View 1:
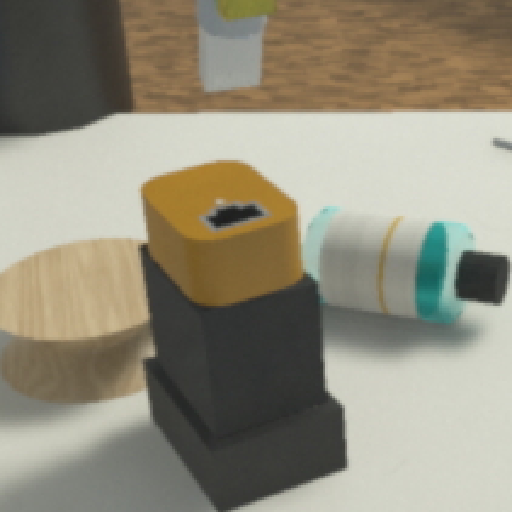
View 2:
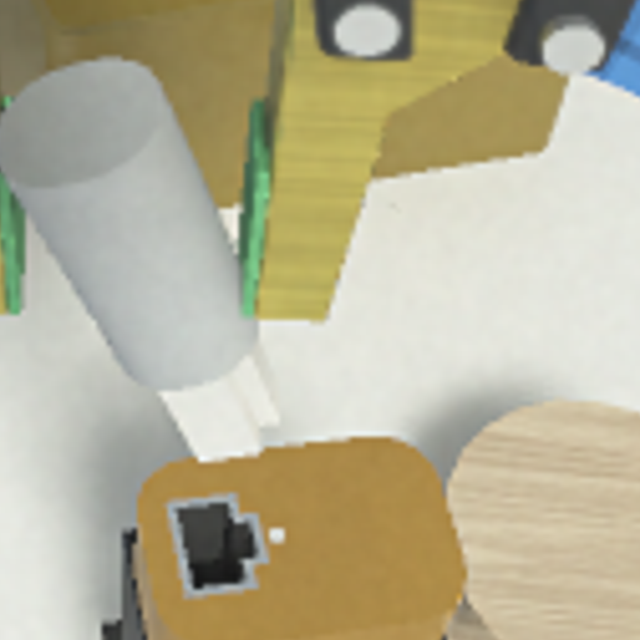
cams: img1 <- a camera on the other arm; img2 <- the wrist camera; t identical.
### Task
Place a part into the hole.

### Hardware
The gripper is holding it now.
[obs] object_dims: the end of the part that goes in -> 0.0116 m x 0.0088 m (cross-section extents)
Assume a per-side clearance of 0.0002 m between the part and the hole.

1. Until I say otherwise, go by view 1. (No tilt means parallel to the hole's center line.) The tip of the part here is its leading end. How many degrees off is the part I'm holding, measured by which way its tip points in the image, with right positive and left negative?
-7°
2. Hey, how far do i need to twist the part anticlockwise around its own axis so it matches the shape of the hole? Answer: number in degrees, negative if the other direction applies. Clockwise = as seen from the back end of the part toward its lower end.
+10
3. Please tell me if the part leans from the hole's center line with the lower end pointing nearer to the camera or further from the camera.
further
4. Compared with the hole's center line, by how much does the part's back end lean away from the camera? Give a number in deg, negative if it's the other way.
-18
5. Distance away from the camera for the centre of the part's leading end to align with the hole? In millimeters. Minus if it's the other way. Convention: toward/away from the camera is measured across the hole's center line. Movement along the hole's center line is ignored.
-0.4
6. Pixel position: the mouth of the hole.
[234, 216]
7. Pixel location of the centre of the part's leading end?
[229, 80]
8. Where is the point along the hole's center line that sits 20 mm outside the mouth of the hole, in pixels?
[225, 132]
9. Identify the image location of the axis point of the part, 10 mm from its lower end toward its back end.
[230, 40]
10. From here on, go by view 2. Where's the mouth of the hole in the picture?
[211, 544]
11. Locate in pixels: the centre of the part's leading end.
[229, 411]
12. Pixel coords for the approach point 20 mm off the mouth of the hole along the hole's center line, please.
[221, 456]
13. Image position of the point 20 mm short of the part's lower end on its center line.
[173, 303]
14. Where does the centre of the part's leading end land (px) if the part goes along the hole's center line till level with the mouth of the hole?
[211, 557]
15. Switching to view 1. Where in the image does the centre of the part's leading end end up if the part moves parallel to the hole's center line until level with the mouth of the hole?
[243, 214]
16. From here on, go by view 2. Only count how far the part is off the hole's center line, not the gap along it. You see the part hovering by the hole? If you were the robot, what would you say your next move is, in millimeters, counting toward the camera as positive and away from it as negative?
-1.9 mm
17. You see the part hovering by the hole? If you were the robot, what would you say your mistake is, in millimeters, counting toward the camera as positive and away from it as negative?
+1.9 mm
